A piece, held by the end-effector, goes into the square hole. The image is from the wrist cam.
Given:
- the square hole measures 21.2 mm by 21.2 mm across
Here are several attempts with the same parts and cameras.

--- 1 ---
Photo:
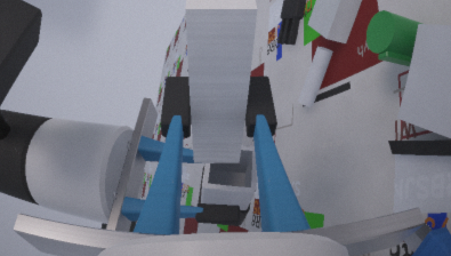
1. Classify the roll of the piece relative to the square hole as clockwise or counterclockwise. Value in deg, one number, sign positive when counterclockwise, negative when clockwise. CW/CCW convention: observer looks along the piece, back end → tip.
7
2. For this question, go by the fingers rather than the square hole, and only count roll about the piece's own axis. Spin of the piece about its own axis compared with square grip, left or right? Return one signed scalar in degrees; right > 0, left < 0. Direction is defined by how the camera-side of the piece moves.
0
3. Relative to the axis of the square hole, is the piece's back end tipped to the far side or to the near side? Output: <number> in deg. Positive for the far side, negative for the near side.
5
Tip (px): x=216, y=144

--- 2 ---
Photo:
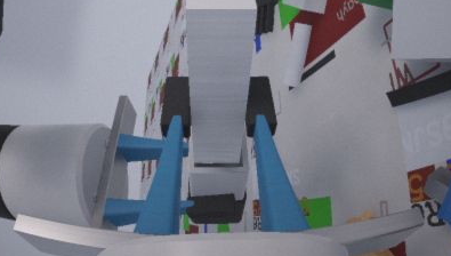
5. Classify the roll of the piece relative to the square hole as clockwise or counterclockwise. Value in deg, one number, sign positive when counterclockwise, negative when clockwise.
0
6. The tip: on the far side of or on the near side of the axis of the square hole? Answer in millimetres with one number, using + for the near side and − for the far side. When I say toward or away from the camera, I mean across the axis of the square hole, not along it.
0.0
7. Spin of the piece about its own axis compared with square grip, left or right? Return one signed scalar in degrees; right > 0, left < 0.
0
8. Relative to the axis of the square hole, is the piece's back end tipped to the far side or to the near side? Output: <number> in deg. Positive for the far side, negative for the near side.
0
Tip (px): x=216, y=144
